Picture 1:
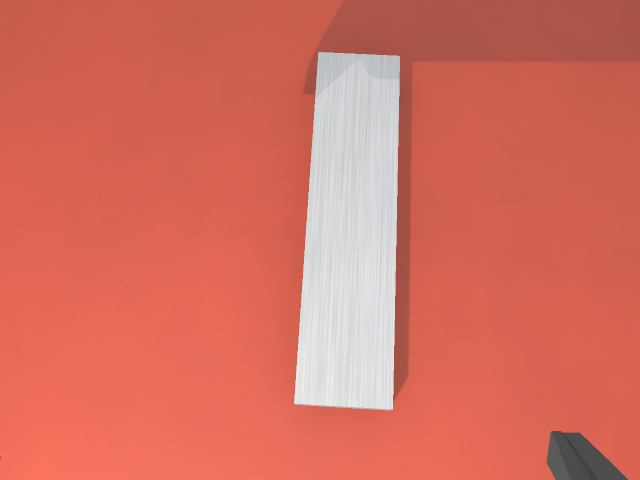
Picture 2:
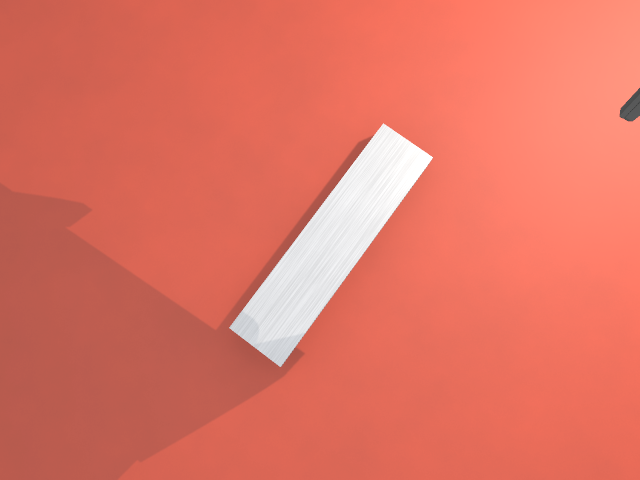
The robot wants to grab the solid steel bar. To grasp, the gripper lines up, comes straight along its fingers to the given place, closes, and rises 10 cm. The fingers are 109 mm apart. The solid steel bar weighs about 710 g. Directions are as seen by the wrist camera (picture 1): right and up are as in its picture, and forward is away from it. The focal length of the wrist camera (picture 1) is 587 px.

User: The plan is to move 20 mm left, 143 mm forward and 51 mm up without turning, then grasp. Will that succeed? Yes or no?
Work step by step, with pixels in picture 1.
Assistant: Open fingertips: (130, 216) and (376, 217)
Their height above the table: 6 mm
Way in: a finger hits the solid steel bar at (379, 232).
Answer: No

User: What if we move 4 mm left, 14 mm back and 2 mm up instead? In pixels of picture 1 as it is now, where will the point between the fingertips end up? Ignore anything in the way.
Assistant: (245, 460)

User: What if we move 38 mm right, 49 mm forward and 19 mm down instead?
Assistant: (422, 449)

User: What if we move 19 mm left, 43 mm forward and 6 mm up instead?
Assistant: (215, 368)
